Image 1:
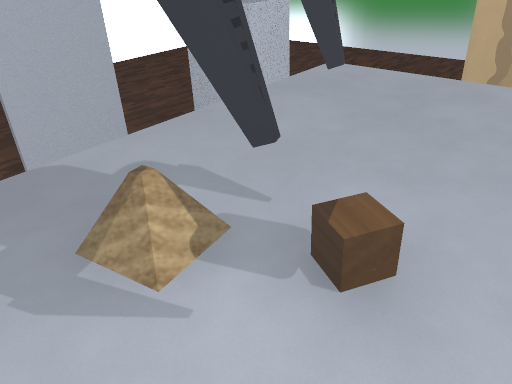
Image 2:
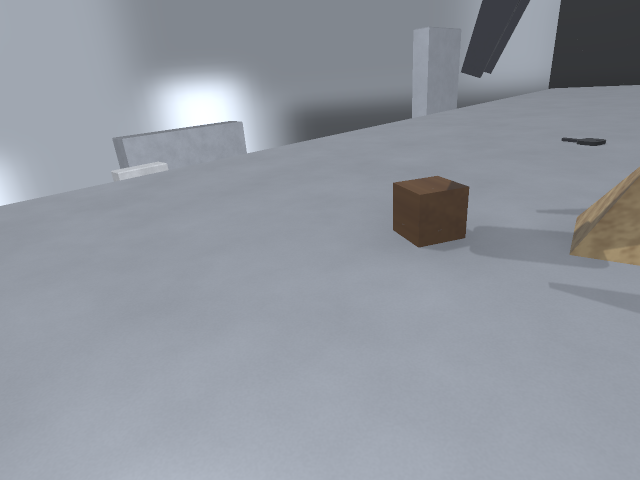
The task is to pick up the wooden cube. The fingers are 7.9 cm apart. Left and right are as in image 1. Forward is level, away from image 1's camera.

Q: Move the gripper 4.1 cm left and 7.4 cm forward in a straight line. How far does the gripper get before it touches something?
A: All the way
